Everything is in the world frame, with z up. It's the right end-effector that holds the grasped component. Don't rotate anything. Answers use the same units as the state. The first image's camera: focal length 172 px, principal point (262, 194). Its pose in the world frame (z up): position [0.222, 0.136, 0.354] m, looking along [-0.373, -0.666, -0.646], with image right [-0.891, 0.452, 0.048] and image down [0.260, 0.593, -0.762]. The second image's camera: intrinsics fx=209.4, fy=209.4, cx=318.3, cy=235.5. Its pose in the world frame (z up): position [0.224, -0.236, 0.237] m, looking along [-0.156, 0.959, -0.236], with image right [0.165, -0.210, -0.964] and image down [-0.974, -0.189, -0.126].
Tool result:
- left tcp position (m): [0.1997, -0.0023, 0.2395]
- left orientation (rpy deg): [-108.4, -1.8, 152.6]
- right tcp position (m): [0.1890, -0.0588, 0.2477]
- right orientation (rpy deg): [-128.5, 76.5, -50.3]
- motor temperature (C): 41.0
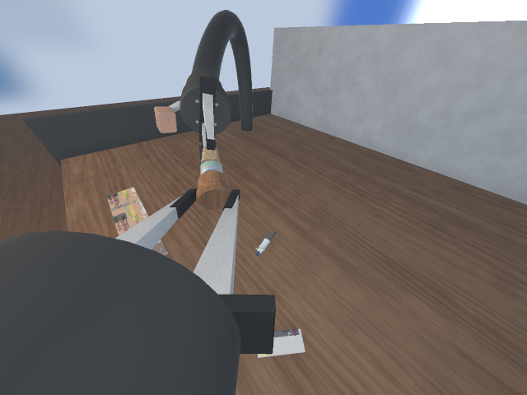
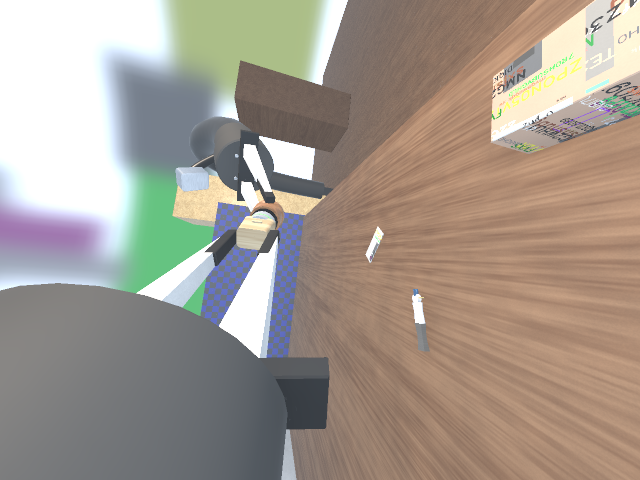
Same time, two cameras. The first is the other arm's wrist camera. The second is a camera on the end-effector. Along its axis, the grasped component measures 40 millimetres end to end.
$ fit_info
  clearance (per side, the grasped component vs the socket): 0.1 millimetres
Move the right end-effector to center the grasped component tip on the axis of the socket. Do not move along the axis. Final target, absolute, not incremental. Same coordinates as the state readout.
[0.1883, -0.0586, 0.2480]
